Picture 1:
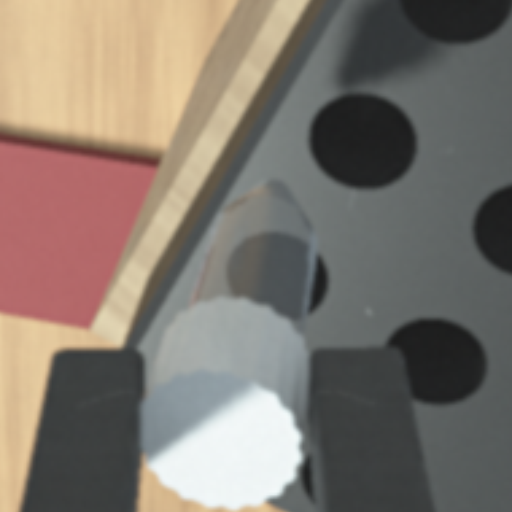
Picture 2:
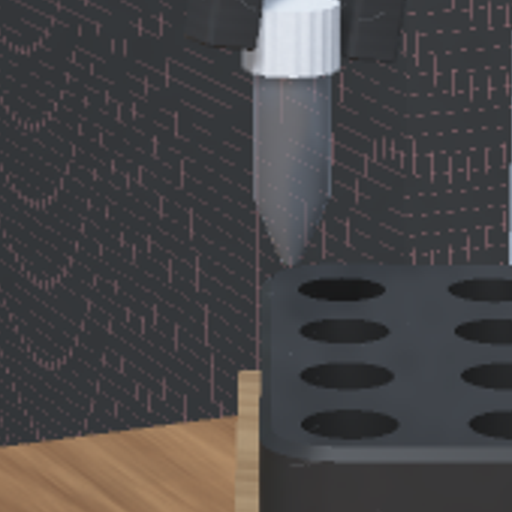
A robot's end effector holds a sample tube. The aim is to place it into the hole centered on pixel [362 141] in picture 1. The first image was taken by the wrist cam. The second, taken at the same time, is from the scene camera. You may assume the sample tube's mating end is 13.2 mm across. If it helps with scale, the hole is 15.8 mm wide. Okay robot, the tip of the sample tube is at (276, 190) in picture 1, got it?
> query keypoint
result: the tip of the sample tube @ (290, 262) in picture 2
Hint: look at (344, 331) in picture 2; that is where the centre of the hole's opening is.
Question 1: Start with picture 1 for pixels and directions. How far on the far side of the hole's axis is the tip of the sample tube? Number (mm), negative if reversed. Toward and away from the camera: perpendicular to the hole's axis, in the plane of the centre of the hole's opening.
2

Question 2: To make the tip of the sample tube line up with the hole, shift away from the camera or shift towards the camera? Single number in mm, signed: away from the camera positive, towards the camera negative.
-2

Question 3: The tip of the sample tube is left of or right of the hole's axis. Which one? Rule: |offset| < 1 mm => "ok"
left

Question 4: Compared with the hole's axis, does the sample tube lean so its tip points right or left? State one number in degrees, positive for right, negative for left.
0
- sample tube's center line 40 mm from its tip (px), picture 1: (226, 404)
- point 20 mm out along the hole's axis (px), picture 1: (353, 221)
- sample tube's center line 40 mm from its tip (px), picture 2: (291, 30)
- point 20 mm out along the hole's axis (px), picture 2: (345, 219)
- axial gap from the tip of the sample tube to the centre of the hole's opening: 14 mm
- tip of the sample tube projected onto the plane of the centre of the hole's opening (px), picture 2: (290, 339)
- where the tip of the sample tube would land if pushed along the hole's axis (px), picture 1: (288, 138)
